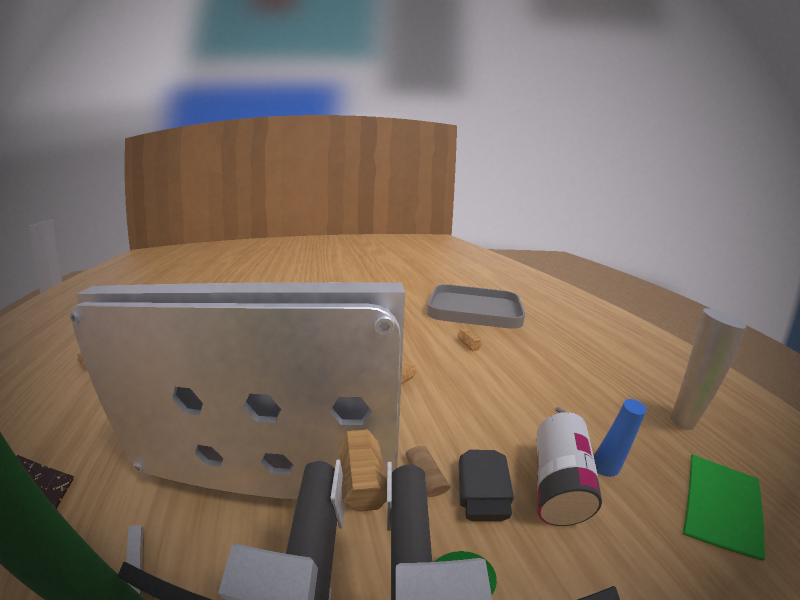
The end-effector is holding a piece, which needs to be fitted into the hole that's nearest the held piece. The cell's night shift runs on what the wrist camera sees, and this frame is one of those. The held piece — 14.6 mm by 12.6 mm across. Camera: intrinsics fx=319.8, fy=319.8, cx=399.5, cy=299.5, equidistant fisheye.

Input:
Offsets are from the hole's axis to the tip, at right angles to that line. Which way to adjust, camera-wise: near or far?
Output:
Near.
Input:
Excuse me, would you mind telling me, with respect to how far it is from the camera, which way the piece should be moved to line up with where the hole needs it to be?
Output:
Nearer the camera
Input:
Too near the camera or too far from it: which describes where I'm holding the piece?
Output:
Too far from it.
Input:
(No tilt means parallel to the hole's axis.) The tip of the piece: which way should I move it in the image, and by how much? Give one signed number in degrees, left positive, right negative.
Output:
-5°
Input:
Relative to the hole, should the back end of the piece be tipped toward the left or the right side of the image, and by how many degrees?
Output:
Toward the left side, 5 degrees
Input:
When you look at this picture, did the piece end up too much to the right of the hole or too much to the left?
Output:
right
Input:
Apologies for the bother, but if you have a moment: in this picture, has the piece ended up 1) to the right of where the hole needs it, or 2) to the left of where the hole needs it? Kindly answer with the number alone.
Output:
1
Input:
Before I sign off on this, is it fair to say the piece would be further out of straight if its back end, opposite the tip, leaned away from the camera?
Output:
No
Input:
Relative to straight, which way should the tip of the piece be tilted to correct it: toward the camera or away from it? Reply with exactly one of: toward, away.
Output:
toward
